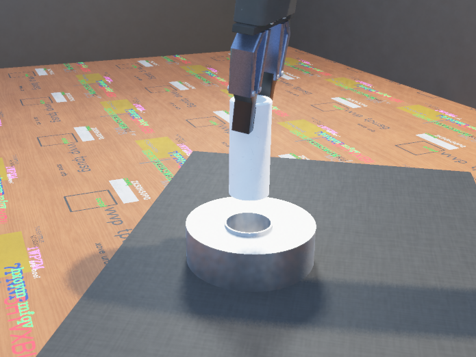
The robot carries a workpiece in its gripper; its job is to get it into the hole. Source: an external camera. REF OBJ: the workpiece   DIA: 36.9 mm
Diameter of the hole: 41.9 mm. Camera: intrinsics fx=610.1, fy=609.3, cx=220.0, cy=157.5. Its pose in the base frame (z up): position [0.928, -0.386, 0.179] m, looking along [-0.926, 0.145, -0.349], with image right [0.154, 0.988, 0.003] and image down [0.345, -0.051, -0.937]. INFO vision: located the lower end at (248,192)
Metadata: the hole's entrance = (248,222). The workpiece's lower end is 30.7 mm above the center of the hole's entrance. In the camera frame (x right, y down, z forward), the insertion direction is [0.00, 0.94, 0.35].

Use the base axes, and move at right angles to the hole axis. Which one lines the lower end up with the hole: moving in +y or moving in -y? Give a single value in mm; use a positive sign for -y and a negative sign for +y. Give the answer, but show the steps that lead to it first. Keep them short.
Move right ≈ 0.2 mm, along [0.20, 0.98, 0.00]
Move away from the camera ≈ 1.1 mm, along [-0.98, 0.20, 0.00]
y: 0.2 × 0.98 + 1.1 × 0.2 = 0.4 mm
So: -0.4
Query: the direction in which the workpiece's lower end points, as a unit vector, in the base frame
[0.00, 0.00, -1.00]
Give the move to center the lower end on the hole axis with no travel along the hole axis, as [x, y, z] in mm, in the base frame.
[-1.1, 0.4, 0.0]
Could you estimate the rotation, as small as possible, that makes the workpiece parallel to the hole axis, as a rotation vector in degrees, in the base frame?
[0, 0, 0]
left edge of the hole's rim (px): (226,221)
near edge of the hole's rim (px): (248,232)
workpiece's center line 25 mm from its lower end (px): (249,167)
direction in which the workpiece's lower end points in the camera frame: [0.00, 0.94, 0.35]
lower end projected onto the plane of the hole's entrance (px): (248,222)
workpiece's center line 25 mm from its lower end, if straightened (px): (249,167)
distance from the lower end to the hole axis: 1.1 mm
